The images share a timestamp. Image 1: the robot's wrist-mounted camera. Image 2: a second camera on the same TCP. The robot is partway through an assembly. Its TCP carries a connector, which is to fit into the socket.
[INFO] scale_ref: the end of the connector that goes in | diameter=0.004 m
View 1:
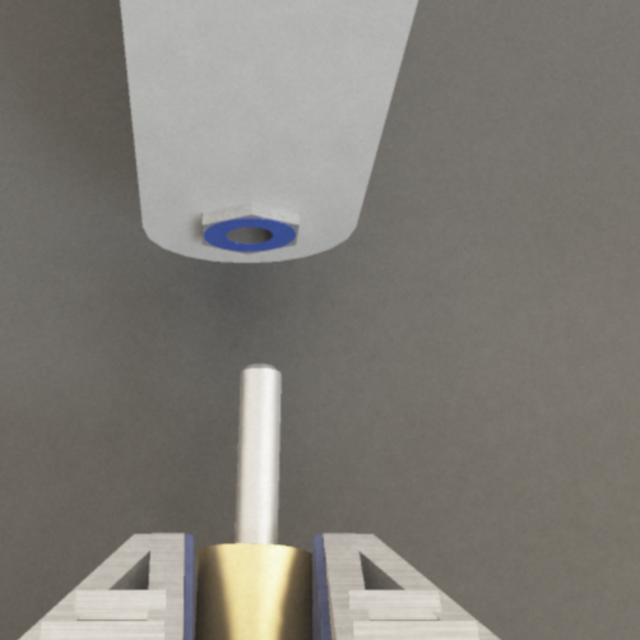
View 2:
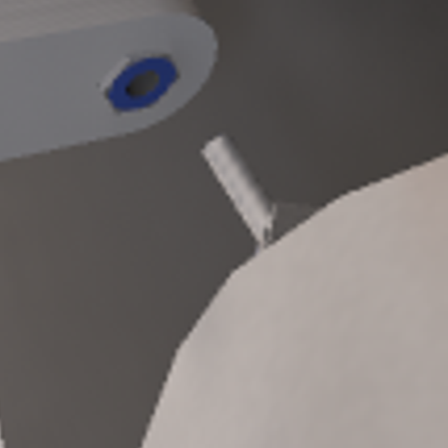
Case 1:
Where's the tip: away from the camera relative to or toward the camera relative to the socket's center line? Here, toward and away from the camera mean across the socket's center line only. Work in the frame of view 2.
away
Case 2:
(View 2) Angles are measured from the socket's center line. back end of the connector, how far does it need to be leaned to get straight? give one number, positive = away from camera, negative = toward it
-2°
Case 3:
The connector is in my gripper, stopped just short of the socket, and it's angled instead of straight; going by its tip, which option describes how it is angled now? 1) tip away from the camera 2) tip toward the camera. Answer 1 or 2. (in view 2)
2
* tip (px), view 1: (260, 367)
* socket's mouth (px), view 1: (249, 235)
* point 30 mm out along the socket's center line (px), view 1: (253, 541)
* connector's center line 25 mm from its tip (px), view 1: (253, 630)
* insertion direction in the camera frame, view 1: [0.00, -0.93, 0.37]
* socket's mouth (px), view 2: (142, 84)
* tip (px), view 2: (216, 142)
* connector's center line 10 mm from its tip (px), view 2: (255, 205)
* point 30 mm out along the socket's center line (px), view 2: (258, 264)
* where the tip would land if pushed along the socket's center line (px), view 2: (169, 73)
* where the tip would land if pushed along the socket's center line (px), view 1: (259, 248)
